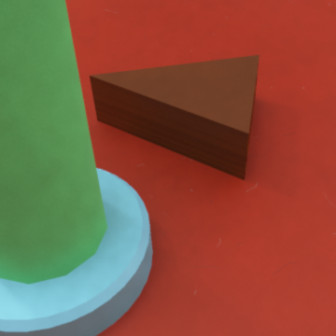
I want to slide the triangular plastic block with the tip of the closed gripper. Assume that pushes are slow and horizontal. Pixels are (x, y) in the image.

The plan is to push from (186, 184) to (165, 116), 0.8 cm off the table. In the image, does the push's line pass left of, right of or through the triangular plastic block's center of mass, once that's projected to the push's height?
Left of it

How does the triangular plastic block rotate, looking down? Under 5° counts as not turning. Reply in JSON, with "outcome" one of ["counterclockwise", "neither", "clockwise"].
{"outcome": "clockwise"}
